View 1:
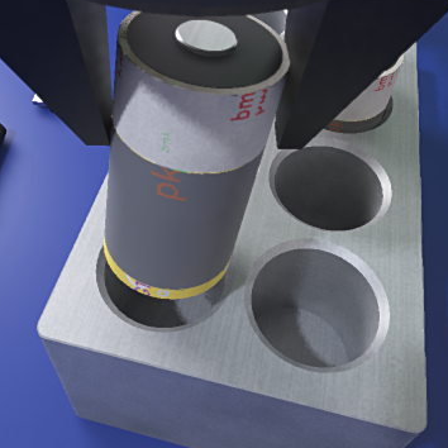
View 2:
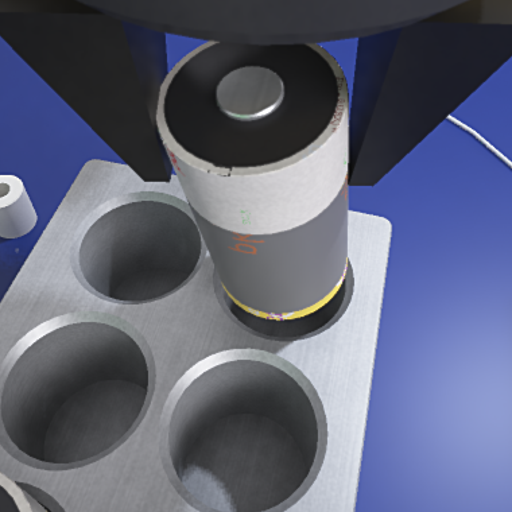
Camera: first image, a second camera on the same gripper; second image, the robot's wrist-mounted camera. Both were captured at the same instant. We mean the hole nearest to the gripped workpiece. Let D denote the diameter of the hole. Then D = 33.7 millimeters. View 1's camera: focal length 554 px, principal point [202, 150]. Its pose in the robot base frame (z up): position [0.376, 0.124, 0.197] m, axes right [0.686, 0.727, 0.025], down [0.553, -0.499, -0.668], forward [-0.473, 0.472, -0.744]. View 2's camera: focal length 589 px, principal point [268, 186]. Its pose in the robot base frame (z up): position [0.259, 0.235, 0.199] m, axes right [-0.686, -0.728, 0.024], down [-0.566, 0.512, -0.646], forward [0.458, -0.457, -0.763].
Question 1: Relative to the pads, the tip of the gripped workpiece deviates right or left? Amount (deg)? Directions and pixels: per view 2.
Right, 8 degrees
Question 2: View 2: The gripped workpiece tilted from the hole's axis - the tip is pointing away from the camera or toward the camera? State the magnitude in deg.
Away, 7 degrees
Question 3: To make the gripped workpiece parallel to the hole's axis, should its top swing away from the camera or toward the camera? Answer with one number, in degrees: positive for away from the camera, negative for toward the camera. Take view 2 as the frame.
7
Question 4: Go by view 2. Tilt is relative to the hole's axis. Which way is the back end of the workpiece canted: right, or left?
It's canted left.
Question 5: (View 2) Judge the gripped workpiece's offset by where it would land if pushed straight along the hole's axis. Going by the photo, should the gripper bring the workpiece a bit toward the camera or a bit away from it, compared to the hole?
A bit away from the camera, 0.7 mm.
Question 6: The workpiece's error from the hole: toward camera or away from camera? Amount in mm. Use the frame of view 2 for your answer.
Toward camera, 0.7 mm.
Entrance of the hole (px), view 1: [165, 265]
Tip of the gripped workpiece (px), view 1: [168, 244]
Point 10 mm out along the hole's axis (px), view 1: [164, 245]
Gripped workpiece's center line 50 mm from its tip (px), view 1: [197, 88]
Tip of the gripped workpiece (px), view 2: [282, 258]
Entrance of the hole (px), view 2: [283, 275]
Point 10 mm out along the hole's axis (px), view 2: [285, 254]
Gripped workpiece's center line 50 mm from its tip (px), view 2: [258, 135]
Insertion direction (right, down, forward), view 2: [-0.02, 0.65, 0.76]
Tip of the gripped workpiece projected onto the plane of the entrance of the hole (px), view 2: [280, 277]
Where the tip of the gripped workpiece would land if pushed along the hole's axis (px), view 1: [168, 263]
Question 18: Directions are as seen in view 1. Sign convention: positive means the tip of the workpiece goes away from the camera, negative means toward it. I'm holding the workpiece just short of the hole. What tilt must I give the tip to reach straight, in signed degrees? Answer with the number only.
6
